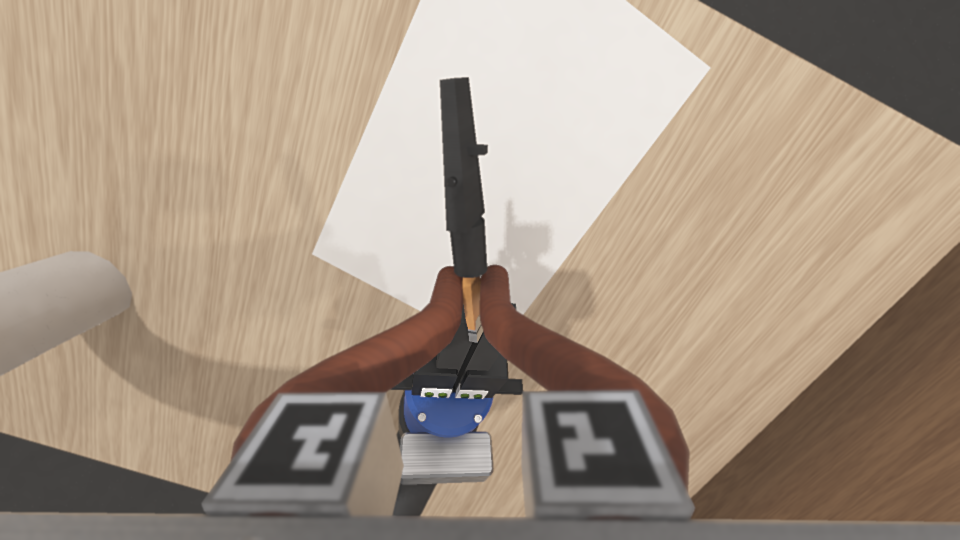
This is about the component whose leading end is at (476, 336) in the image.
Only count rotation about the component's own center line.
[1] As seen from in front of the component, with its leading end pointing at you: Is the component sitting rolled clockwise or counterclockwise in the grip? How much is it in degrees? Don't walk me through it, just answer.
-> counterclockwise, 17.6°

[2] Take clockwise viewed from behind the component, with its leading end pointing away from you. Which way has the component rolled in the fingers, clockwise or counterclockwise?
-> clockwise
